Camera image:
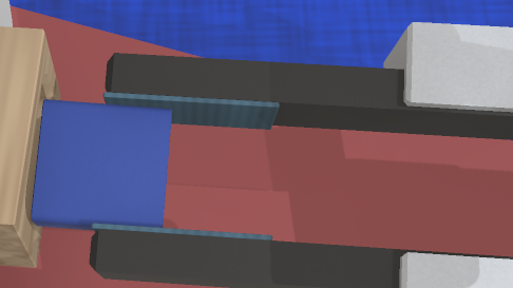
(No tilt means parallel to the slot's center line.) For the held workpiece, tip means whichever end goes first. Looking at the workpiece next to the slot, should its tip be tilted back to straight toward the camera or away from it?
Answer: Its tip should be tilted back away from the camera.
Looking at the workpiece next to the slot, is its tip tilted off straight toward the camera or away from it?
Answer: Its tip is tilted off toward the camera.
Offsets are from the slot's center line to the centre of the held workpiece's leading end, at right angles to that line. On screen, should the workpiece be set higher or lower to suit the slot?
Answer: higher
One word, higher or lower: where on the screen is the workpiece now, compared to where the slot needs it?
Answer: lower
